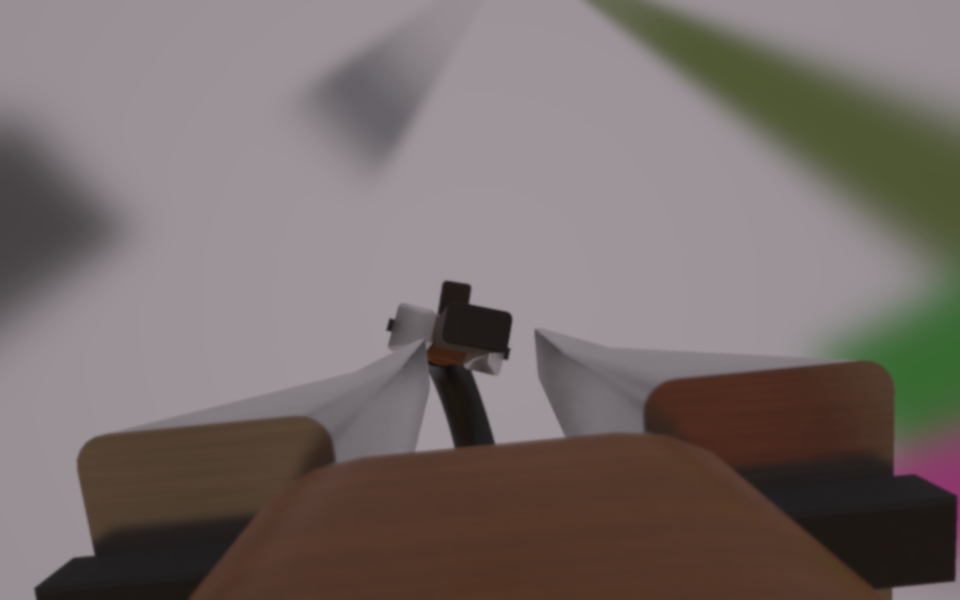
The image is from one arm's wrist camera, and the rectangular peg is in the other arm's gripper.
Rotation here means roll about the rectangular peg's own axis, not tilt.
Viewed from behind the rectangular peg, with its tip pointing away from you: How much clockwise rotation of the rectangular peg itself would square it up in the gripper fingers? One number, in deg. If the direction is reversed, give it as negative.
-3
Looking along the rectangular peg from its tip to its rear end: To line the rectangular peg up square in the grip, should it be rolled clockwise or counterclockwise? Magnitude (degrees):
clockwise, 3°
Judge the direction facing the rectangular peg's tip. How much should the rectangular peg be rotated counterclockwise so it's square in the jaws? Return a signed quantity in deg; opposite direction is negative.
-3
